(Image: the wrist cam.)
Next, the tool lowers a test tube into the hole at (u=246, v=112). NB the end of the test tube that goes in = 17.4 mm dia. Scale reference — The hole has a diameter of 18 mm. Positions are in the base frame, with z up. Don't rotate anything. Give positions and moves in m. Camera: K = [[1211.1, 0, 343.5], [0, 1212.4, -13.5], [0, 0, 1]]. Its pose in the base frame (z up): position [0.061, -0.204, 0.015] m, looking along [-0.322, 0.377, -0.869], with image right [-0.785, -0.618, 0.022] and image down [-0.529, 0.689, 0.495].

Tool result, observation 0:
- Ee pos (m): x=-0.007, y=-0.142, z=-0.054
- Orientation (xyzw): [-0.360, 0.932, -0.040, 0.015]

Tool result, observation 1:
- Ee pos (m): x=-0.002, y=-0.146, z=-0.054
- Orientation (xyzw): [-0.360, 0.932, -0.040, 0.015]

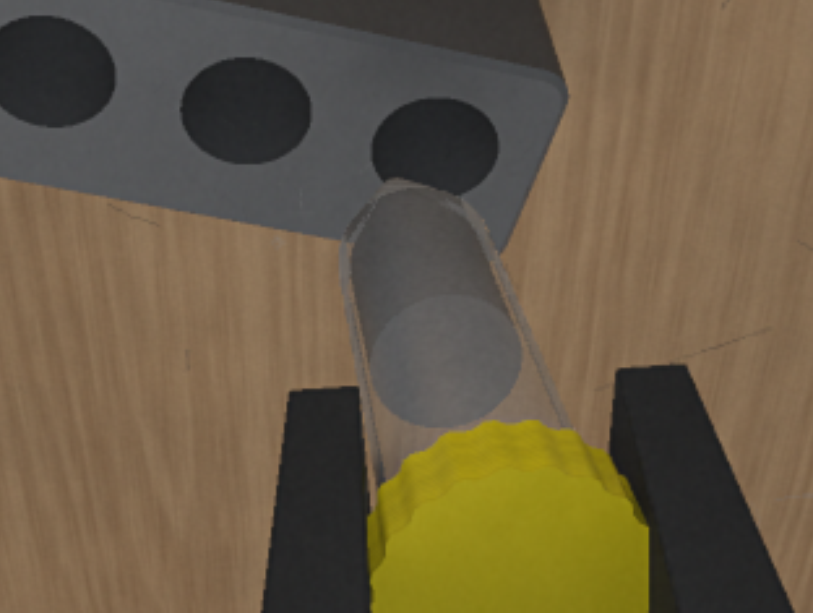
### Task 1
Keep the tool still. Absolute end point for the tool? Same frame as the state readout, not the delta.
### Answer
x=-0.002, y=-0.146, z=-0.054

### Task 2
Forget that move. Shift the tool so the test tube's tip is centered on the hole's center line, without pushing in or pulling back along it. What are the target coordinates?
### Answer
x=0.013, y=-0.134, z=-0.054
